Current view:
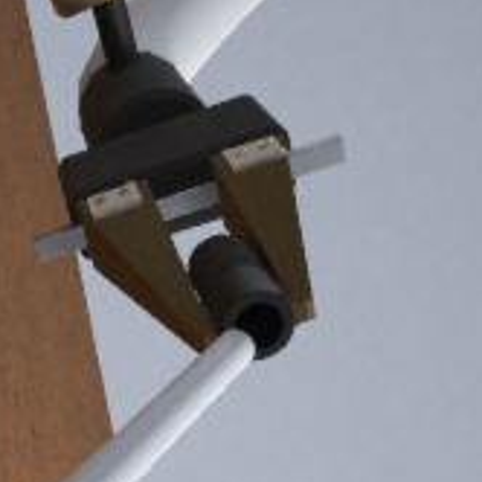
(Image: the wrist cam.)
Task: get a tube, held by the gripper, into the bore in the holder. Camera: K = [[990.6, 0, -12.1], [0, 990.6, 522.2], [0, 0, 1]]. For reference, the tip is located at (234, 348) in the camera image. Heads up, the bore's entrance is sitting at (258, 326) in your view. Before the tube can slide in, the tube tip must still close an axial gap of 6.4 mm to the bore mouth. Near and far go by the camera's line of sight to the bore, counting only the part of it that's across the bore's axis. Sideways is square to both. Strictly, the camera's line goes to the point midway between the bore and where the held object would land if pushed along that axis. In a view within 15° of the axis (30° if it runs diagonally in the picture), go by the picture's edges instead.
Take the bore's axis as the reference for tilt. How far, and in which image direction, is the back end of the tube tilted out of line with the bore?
25° to the left
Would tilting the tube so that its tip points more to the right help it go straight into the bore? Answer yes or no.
no
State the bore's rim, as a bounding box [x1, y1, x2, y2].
[233, 302, 284, 350]
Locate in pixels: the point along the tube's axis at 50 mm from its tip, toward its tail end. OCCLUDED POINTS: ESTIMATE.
(160, 422)
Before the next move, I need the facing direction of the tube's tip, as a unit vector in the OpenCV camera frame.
[0.51, -0.45, 0.73]
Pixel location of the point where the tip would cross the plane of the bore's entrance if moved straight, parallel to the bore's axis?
(229, 339)
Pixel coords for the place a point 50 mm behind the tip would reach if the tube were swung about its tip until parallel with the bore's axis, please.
(284, 435)
